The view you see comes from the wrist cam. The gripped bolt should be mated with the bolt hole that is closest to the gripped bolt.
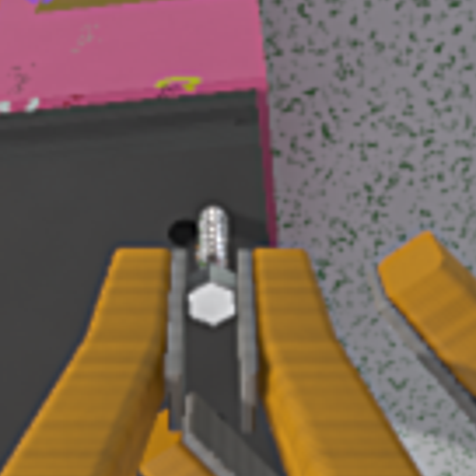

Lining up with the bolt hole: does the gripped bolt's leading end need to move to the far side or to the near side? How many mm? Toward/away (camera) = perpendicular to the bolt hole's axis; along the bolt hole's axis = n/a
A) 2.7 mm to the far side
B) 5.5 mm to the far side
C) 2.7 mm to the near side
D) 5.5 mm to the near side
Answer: A
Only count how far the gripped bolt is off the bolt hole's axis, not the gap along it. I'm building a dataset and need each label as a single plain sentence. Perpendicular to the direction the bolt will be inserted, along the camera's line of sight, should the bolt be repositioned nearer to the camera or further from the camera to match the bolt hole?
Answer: It should be repositioned further from the camera.
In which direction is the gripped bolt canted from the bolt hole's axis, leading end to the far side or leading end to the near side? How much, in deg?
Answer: 2° to the far side
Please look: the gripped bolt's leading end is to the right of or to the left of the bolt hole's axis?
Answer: right
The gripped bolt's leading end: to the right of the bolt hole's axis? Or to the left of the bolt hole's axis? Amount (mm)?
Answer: 4.0 mm right
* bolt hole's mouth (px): (185, 233)
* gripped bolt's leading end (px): (213, 219)
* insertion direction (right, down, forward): [0.00, -0.58, 0.81]
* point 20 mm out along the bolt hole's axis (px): (181, 315)
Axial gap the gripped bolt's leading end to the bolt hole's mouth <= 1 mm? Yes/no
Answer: yes
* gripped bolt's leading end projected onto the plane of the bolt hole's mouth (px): (213, 218)
